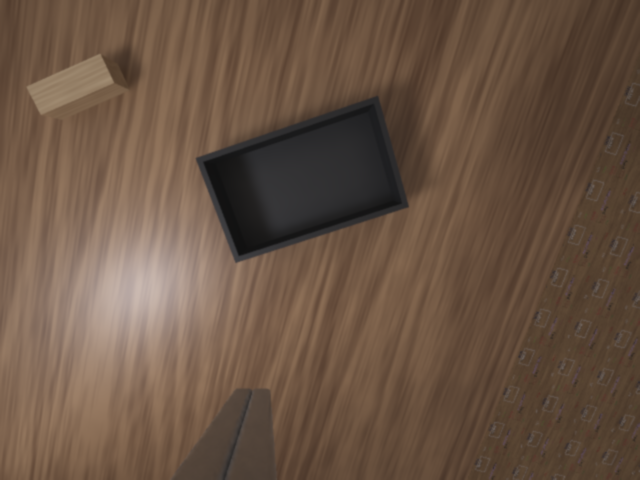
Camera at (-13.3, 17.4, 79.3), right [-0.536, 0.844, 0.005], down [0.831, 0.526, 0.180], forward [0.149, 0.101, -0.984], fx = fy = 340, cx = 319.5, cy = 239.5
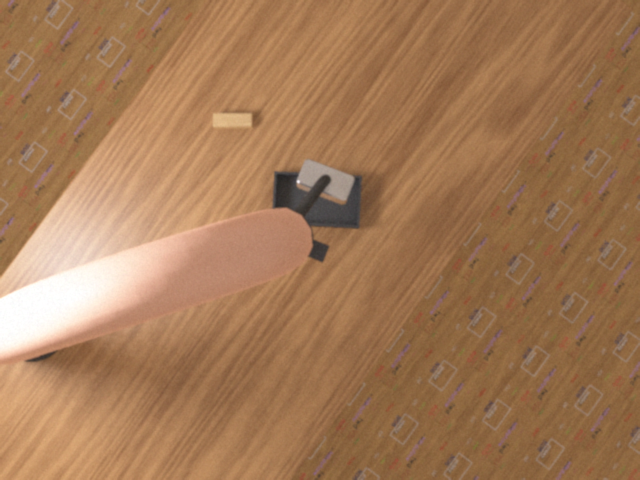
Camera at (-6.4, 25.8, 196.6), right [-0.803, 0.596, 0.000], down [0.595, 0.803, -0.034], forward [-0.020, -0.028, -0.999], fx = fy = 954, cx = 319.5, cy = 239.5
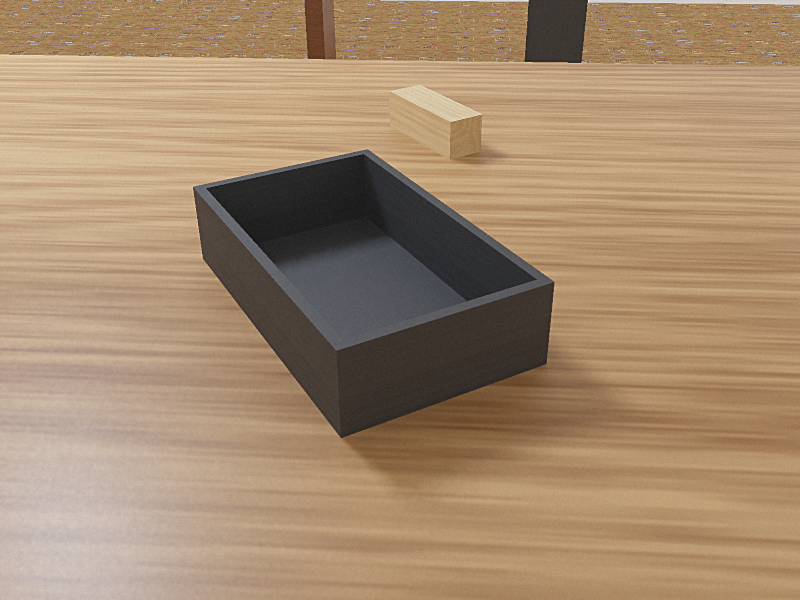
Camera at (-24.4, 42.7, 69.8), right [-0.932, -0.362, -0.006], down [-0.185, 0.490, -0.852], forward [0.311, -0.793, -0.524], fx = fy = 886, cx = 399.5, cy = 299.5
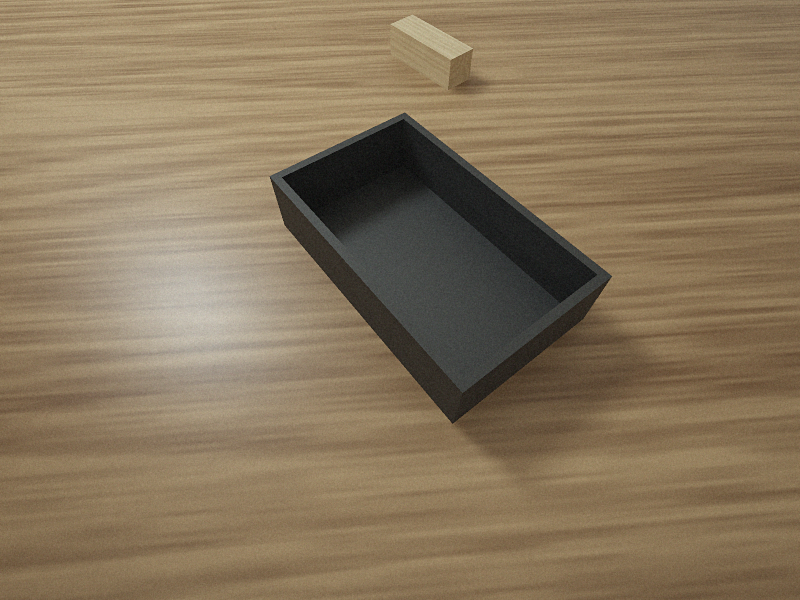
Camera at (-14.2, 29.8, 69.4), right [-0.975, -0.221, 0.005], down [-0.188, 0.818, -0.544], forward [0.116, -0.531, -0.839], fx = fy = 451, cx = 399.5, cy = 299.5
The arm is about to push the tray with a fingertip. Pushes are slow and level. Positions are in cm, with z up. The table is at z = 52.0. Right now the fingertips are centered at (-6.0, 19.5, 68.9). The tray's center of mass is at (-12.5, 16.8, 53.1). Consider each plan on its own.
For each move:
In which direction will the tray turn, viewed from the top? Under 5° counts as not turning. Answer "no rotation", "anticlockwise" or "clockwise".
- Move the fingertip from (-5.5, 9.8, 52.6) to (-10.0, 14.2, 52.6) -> no rotation
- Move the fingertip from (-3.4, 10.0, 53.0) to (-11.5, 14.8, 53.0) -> clockwise
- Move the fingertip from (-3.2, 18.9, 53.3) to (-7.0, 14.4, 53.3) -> clockwise
